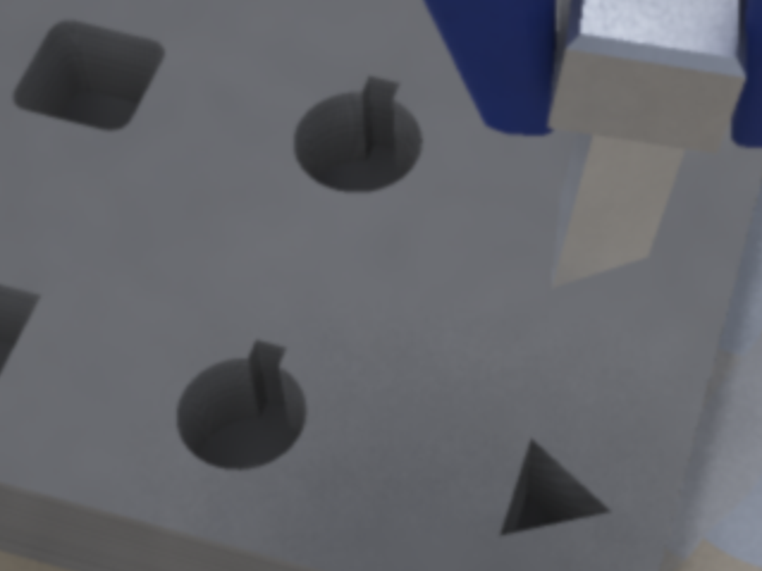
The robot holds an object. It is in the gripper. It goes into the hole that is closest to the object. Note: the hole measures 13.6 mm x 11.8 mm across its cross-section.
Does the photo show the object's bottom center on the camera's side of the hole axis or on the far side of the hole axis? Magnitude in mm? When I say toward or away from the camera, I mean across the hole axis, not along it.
far side, 9.8 mm

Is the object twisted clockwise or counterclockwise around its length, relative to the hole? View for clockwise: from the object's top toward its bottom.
counterclockwise

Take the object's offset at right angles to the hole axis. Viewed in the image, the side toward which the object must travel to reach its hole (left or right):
Left

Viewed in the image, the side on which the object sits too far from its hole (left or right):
Right

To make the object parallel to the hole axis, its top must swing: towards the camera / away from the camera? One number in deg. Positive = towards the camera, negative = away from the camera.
0

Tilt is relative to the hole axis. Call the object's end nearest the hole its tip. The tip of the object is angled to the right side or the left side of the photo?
It is angled to the left side.

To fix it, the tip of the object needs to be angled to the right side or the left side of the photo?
It needs to be angled to the right side.

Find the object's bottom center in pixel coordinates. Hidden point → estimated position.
(586, 247)

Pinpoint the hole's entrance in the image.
(547, 494)

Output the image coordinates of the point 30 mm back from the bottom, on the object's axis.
(643, 53)

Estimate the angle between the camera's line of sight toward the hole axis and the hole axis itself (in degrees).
27 degrees

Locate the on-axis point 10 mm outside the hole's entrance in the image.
(551, 454)

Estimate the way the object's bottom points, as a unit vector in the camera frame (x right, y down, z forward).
[-0.15, 0.50, 0.85]

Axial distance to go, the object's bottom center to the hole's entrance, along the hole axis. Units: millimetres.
36.8 mm

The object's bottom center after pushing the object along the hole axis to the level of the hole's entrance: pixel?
(565, 423)
